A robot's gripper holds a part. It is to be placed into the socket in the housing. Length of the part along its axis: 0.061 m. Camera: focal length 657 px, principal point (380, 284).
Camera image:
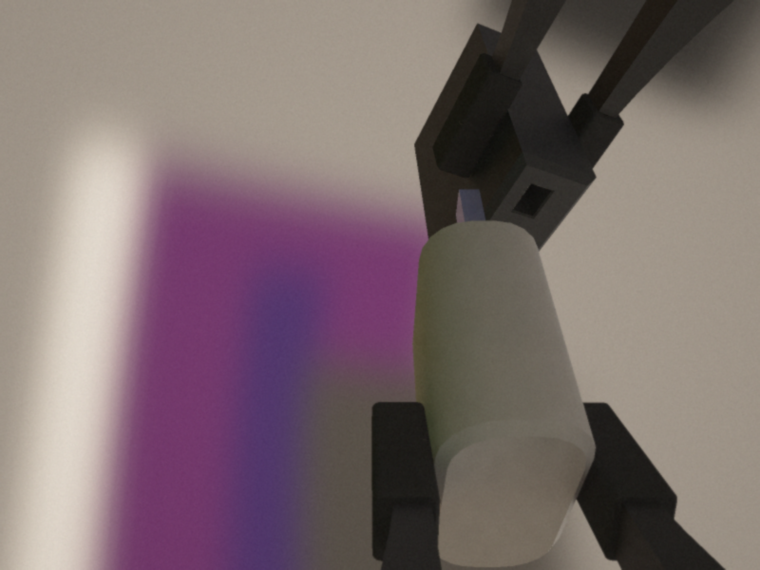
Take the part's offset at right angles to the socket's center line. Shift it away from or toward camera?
Away

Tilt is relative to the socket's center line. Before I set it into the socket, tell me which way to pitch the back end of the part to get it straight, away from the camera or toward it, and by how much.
Away from the camera by 3°

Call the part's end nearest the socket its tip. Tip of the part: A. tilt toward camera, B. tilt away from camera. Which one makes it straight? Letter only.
A

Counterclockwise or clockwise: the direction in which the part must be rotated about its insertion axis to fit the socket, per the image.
clockwise

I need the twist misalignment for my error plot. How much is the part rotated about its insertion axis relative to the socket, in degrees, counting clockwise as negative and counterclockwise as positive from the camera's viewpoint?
21°

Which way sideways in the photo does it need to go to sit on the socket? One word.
right

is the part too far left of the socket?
yes

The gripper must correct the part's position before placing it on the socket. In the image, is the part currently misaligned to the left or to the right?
To the left
